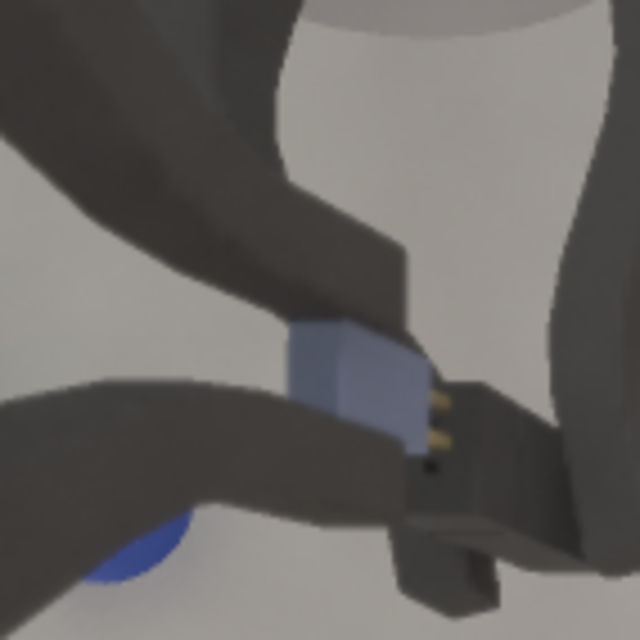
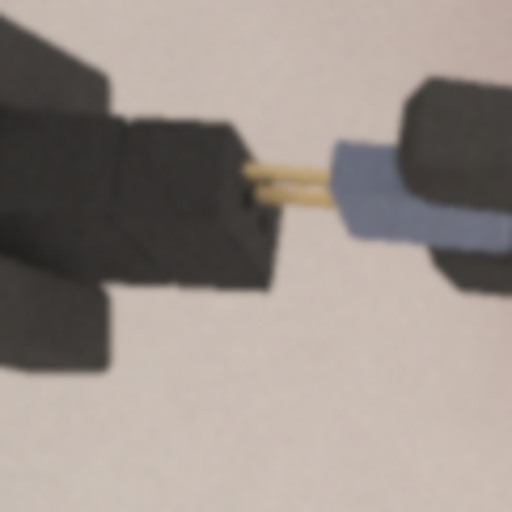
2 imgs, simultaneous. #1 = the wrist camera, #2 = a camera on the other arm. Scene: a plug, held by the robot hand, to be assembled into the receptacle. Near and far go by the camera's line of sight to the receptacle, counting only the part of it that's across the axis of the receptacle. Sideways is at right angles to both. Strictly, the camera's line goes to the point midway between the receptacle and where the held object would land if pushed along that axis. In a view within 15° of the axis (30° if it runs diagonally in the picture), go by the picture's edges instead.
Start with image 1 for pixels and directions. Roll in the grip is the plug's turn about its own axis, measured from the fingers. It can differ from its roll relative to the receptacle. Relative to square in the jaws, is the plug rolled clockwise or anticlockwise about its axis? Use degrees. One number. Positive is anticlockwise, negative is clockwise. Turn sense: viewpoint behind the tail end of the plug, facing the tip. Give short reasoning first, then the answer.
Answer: Across its tip, its midline runs from x=445, y=449 to x=445, y=398
Square in the fingers, that would run from x=445, y=449 to x=445, y=398
So it's rolled about 0°
Final answer: 0

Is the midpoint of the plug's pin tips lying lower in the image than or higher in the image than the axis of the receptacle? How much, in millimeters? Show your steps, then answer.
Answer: Tip at x=445, y=423, receptacle at x=430, y=446
Gap along the axis ≈ 0.3 mm
Pushed straight in, it lands at x=446, y=424
Its miss has a component of 27.1 px toward the top of the picture
Scale that way ≈ 11.14 px/mm
Offset = 27.1 / 11.14 = 2.4 mm
Final answer: Higher, 2.4 mm

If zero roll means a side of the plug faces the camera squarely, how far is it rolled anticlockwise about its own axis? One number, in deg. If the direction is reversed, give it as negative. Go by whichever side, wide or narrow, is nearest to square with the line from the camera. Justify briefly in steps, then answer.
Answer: Across its tip, its midline runs from x=445, y=449 to x=445, y=398
Square to the camera, that would run from x=435, y=447 to x=454, y=400
So it's rolled about 22° anticlockwise
Final answer: 22

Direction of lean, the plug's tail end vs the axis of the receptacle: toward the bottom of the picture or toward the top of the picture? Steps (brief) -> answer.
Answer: Tip at x=445, y=423
10 mm back along its center line: x=383, y=398
If it were straight, that would be at x=384, y=391
The difference has a component of 7.0 px toward the bottom of the picture
At about 12.01 px/mm, that's 7.0 / 12.01 = 0.6 mm
Its tail end leans asin(0.6 / 10) = 3° that way, so its tip points toward the top of the picture
Final answer: Down
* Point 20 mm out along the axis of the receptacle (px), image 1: x=296, y=379
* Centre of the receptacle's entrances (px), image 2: x=255, y=210
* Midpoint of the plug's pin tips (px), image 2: x=252, y=182
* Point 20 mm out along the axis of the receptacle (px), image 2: x=508, y=224
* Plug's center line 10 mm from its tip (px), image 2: x=383, y=194
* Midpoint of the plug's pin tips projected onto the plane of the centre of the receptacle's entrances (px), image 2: x=249, y=182
